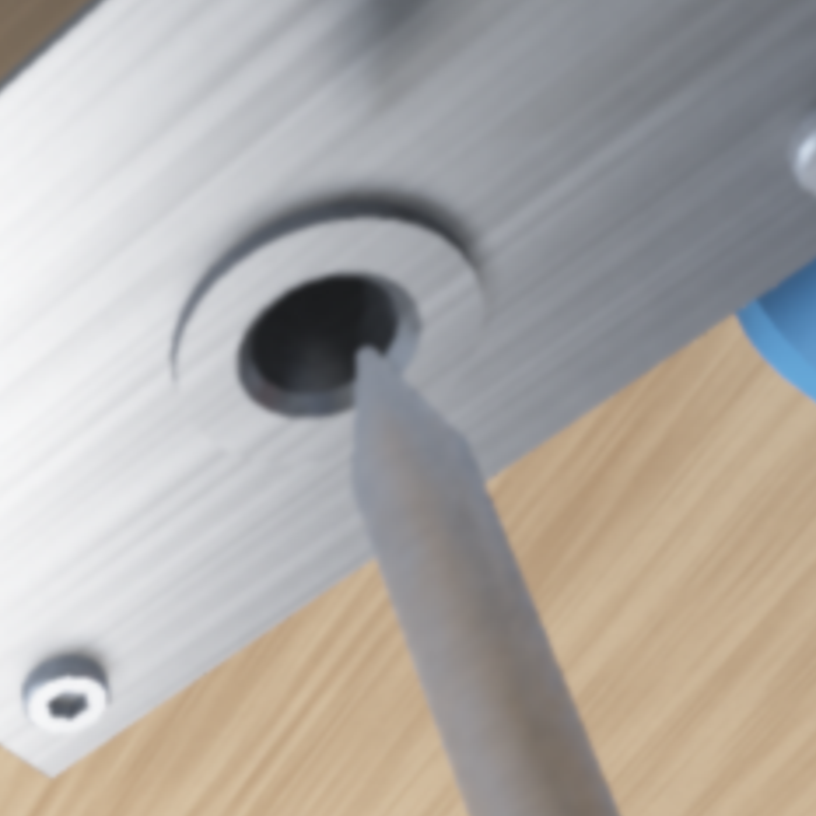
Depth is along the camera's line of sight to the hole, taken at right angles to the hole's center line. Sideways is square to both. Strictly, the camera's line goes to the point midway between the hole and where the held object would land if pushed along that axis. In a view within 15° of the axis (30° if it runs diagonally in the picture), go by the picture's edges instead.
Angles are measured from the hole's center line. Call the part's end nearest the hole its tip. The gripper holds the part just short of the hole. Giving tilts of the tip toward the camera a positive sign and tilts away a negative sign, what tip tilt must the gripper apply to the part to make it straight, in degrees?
-2°

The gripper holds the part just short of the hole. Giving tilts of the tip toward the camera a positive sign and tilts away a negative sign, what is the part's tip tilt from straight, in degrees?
+2°

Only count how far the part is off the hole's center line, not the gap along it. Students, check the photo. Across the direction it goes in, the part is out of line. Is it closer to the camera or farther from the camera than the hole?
Closer

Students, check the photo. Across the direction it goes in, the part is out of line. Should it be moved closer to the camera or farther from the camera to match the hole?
Farther
